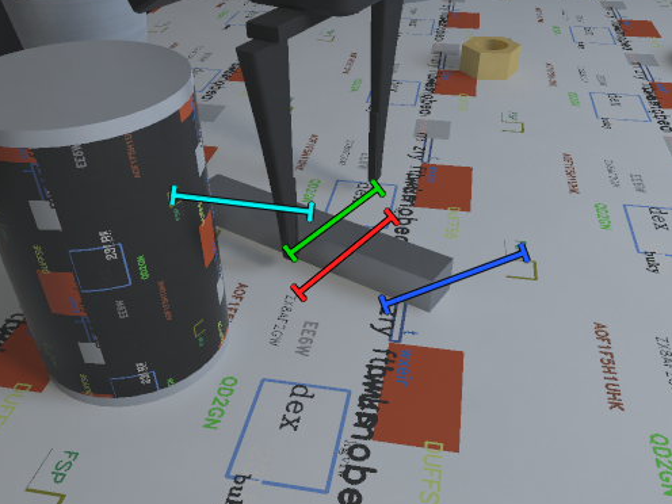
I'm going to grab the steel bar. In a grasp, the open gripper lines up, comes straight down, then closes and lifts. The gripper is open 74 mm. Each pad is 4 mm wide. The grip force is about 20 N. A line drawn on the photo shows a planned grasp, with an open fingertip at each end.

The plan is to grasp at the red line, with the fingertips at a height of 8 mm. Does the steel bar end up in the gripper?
Yes.
